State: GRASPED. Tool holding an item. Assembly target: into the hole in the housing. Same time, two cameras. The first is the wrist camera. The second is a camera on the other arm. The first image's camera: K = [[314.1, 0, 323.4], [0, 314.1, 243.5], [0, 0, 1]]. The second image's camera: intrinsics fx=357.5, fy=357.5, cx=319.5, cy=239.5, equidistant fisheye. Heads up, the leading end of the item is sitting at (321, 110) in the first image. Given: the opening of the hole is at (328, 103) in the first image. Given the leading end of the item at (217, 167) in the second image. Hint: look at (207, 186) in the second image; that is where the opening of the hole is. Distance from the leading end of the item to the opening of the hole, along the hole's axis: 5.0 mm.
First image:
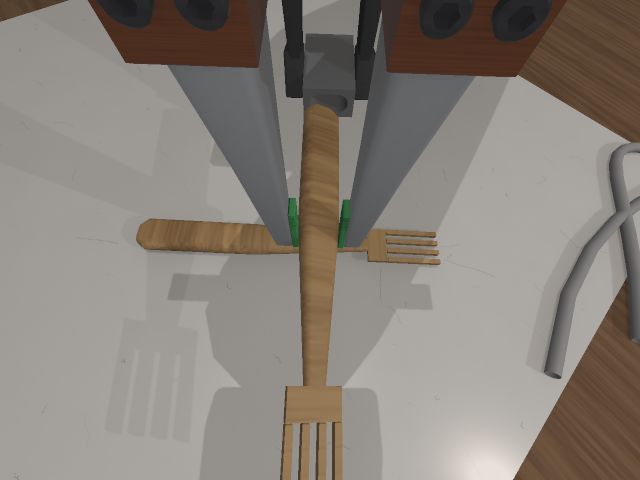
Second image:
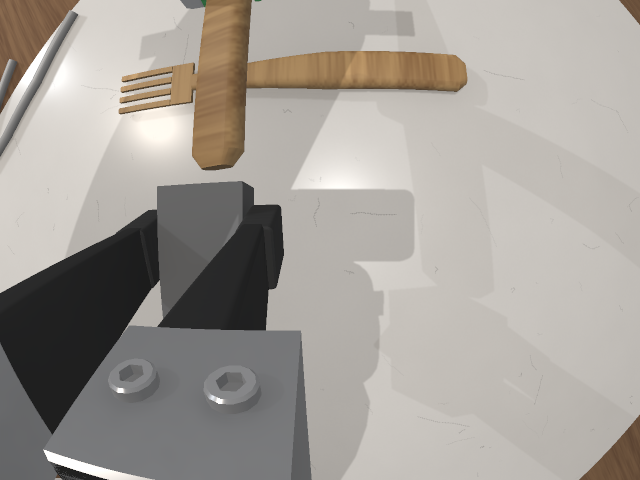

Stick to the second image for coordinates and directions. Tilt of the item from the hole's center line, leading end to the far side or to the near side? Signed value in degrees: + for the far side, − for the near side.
-2
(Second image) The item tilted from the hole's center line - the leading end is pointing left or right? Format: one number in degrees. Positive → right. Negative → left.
-1
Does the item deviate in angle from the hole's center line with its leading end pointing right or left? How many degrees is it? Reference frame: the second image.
1° left
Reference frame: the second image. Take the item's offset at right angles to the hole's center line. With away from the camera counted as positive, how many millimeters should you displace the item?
1.5 mm
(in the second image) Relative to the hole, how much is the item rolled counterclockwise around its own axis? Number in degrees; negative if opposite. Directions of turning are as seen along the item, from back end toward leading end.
-23
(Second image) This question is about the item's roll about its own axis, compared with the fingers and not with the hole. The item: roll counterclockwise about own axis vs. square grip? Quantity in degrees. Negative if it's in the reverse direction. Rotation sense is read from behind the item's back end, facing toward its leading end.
-23
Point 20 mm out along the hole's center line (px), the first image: (328, 136)
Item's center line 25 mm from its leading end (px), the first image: (320, 154)
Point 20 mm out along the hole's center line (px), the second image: (208, 117)
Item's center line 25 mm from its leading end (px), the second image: (220, 84)
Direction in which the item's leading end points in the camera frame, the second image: [0.02, 1.00, 0.00]
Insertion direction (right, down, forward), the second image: [0.02, 1.00, 0.03]
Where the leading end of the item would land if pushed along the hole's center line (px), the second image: (217, 185)
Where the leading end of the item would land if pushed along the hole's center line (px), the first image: (321, 102)
